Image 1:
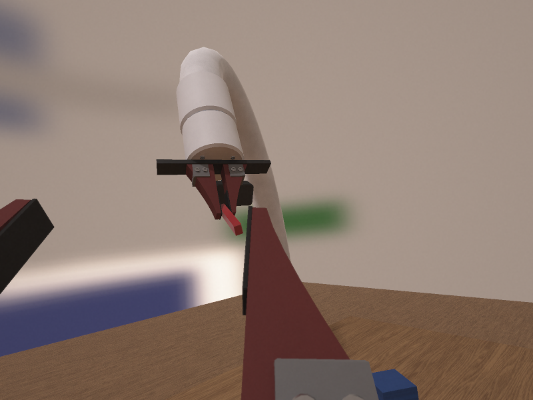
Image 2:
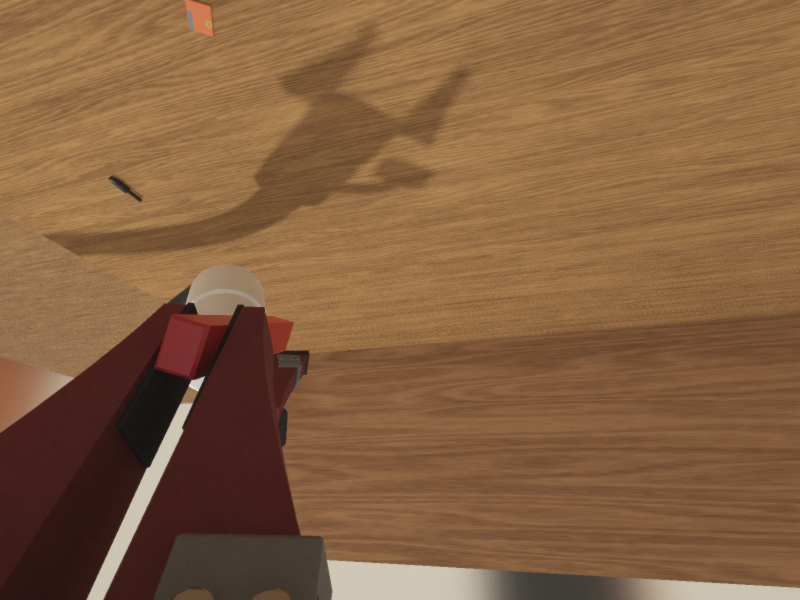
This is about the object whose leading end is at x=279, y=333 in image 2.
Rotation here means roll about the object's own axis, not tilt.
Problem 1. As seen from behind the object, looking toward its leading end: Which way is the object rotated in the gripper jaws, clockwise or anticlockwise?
clockwise

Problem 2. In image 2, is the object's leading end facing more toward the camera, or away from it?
away
